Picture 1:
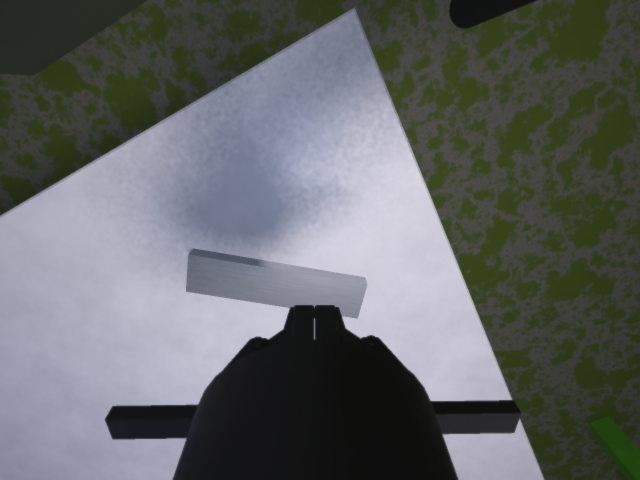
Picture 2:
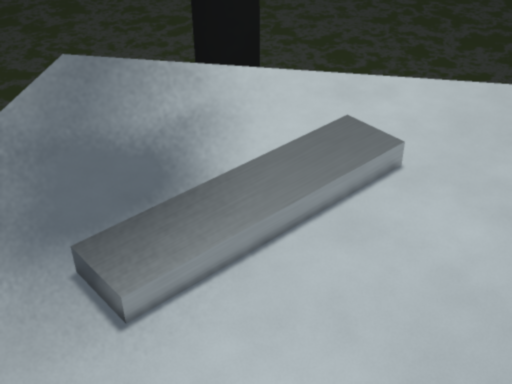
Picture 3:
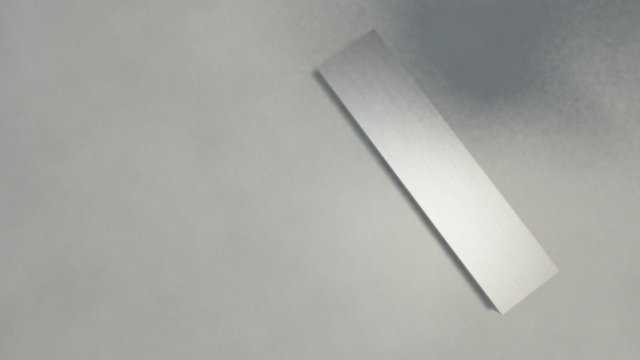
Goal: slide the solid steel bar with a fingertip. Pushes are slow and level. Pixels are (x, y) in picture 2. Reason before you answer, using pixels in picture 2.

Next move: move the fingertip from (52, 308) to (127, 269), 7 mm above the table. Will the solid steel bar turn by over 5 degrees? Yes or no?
Center of mass: (256, 200)
The line of the push goes through the center of mass.
That leaves almost no lever to turn it.
Answer: No
